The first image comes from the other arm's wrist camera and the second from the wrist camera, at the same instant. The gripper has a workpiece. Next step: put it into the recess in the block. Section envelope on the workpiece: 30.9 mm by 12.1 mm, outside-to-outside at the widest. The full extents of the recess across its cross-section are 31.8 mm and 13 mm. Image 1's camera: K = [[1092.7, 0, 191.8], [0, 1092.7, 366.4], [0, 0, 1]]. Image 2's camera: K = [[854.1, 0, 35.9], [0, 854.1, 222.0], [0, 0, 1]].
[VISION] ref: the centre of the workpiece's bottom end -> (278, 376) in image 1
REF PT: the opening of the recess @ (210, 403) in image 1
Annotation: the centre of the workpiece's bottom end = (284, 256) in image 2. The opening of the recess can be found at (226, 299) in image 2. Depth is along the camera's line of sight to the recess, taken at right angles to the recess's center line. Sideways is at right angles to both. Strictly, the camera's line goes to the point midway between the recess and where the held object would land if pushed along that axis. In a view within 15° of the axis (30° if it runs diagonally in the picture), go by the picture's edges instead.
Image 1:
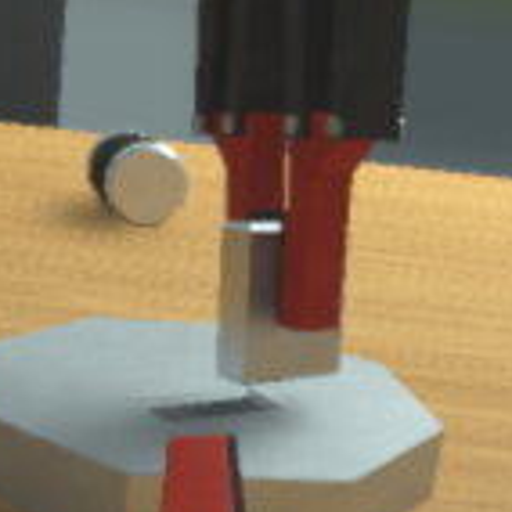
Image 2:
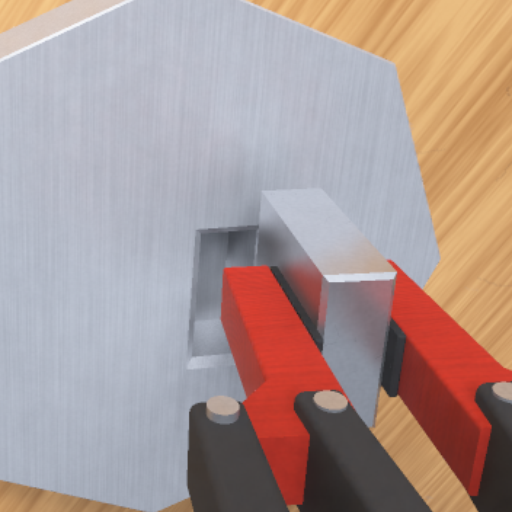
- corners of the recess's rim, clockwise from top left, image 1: (145, 401), (247, 390), (274, 406), (170, 419)
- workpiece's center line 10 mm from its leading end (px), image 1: (280, 338)
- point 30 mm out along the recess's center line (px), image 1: (223, 292)
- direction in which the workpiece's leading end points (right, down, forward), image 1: [-0.03, 0.98, 0.20]
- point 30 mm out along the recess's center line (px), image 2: (281, 372)
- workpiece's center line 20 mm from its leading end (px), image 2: (314, 302)
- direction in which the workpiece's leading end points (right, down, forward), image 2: [-0.02, -0.40, 0.92]
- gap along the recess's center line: 9.1 mm
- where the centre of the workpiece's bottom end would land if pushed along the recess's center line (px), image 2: (267, 238)
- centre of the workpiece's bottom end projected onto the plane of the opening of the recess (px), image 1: (273, 409)
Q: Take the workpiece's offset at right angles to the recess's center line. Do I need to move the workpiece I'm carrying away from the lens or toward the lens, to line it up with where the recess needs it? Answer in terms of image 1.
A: I need to move it toward the lens.
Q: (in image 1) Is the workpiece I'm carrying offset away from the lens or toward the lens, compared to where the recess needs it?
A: It's offset away from the lens.
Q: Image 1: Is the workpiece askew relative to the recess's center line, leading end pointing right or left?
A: right
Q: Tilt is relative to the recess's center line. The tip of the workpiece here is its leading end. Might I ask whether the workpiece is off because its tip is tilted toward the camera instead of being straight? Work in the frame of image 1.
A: Yes
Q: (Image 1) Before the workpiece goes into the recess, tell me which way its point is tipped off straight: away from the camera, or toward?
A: Toward
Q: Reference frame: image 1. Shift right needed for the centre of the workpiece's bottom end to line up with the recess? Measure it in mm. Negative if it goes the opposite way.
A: -16.5
